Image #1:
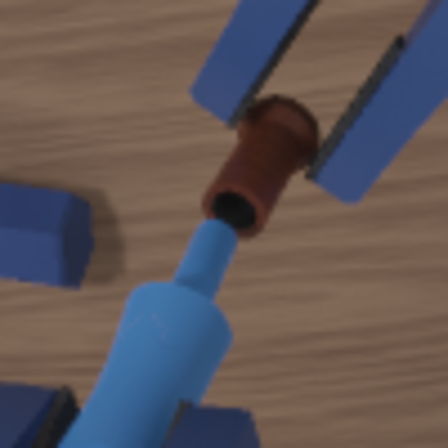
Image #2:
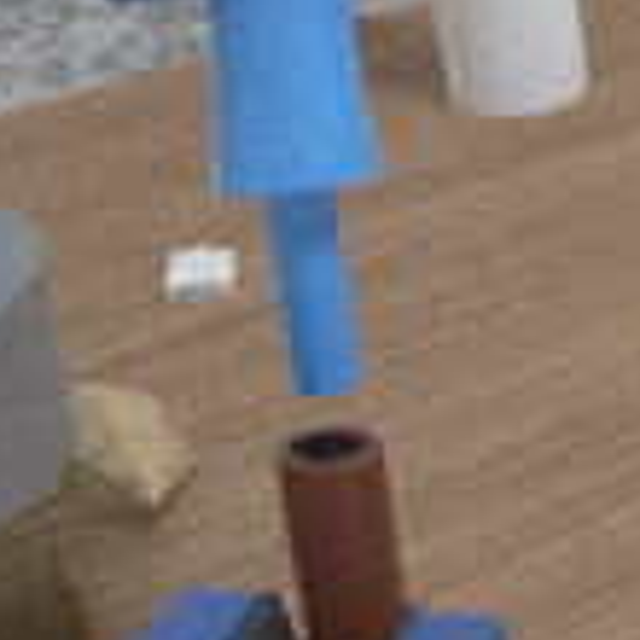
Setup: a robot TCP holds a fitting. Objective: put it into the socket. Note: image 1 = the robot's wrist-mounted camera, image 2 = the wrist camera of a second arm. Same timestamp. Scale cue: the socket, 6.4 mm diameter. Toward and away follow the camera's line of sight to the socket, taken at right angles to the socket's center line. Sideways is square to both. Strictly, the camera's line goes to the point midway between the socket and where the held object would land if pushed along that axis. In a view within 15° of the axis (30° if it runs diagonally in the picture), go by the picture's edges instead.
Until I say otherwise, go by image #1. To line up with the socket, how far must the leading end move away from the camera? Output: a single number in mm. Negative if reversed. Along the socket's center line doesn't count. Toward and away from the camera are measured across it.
-1
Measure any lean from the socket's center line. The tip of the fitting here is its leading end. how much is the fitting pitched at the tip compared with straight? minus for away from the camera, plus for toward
+4°
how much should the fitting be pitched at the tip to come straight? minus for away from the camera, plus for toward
-4°
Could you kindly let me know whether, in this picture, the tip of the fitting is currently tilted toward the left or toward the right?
The tip is tilted toward the left.
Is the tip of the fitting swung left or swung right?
It's swung left.
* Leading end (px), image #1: [217, 235]
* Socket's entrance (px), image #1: [233, 211]
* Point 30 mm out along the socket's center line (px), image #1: [150, 356]
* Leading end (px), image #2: [328, 386]
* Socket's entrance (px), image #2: [328, 446]
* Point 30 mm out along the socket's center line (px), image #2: [290, 70]
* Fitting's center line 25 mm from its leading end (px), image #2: [285, 70]
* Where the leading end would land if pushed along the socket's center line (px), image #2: [335, 442]
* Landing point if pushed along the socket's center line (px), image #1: [229, 215]
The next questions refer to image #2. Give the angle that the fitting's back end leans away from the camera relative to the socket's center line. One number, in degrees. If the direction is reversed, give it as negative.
6
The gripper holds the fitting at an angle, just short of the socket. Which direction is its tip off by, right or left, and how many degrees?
Right, 2 degrees
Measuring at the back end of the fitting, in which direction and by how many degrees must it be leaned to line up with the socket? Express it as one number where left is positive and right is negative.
-2°
